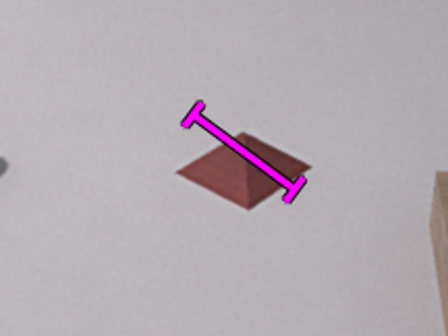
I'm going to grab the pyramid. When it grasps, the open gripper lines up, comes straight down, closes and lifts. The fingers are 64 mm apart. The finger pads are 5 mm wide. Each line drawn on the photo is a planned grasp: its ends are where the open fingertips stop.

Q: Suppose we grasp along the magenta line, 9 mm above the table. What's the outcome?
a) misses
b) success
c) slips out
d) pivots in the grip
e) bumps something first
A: c
